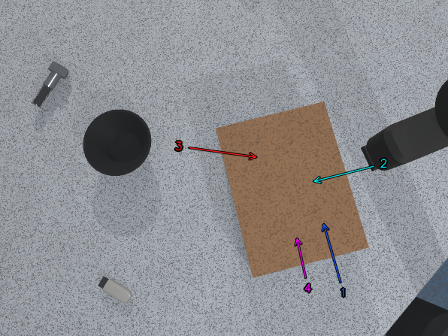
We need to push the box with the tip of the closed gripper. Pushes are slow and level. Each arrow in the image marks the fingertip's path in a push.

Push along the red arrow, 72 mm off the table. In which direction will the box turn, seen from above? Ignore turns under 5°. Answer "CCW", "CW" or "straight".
CW
